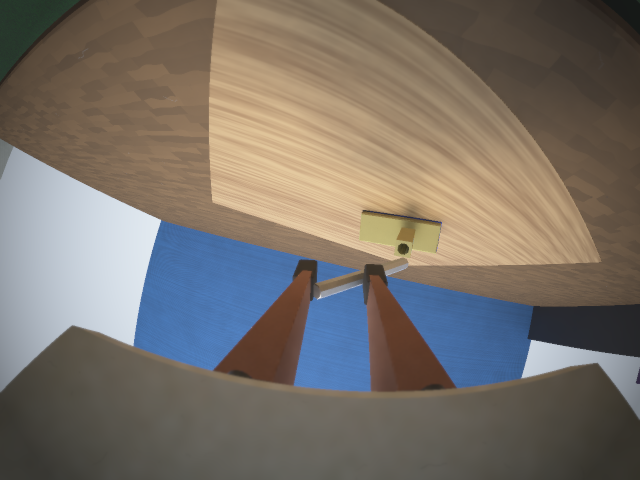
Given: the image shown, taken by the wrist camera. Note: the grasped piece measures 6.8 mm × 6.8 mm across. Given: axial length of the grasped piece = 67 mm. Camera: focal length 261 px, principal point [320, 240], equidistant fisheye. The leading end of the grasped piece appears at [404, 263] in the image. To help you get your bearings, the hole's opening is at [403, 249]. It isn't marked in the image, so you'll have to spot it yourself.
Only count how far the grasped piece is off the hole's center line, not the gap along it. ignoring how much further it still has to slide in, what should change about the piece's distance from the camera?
make it closer
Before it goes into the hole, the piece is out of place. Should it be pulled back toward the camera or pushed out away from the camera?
Pulled back
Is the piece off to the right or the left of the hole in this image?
The right
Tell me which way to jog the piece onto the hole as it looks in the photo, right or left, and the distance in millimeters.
Left, 3.2 millimeters
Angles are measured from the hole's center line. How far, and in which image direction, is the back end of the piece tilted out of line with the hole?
29° to the left
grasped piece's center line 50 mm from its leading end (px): [344, 282]
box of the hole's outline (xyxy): [397, 243, 409, 254]
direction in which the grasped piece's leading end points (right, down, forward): [0.79, -0.12, 0.61]
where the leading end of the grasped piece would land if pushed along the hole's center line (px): [406, 253]
